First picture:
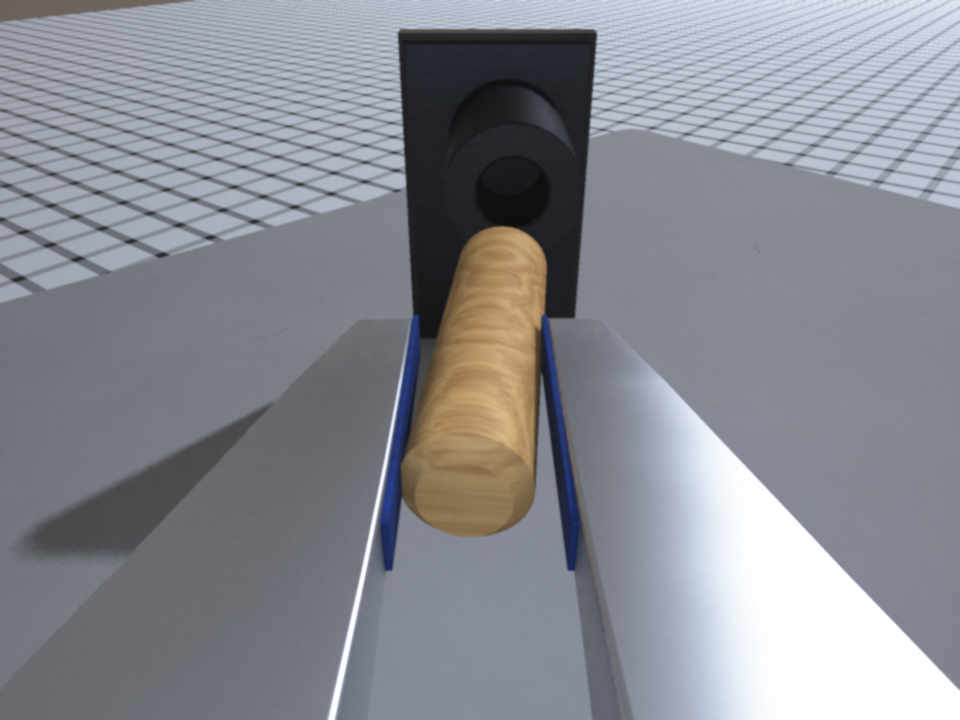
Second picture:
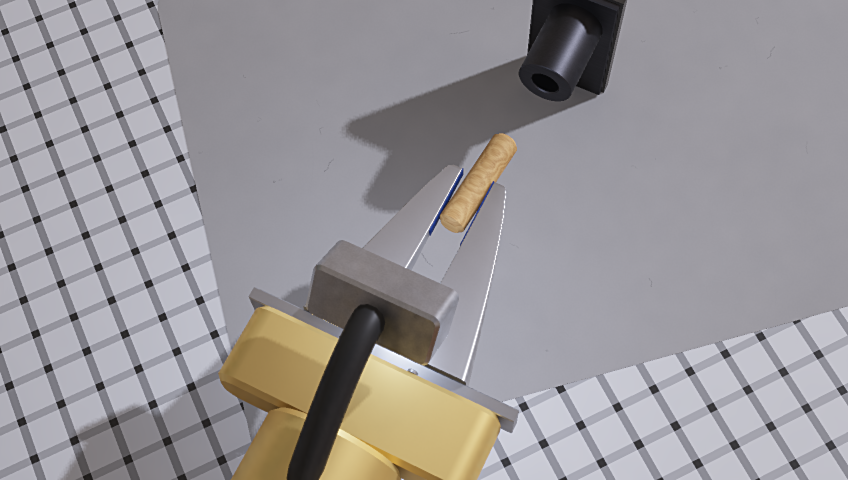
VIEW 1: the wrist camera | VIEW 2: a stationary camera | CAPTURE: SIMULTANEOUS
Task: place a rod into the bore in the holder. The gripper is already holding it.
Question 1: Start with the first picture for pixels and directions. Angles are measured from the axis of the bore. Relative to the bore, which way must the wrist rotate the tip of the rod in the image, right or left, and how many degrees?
Left, 6 degrees

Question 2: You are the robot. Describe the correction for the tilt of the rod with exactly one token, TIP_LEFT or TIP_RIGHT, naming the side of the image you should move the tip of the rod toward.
TIP_LEFT

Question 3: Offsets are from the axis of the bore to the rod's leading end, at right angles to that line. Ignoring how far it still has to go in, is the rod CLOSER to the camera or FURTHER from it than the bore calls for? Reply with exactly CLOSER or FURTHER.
CLOSER

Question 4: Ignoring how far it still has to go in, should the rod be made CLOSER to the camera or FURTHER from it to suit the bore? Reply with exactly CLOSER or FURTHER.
FURTHER

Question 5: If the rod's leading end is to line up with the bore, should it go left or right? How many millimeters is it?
Right, 2.6 mm

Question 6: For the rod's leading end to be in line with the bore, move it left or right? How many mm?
Right, 2.6 mm
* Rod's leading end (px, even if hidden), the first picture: [503, 262]
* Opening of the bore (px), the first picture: [512, 194]
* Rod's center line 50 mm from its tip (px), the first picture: [468, 475]
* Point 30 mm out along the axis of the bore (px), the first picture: [519, 255]
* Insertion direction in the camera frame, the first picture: [0.00, -0.53, 0.85]
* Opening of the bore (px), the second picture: [544, 83]
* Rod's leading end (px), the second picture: [507, 140]
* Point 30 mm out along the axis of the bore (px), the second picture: [519, 131]
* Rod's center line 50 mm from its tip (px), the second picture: [453, 220]
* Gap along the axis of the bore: 38.4 mm
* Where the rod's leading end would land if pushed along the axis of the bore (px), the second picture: [539, 78]
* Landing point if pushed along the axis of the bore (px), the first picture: [498, 181]
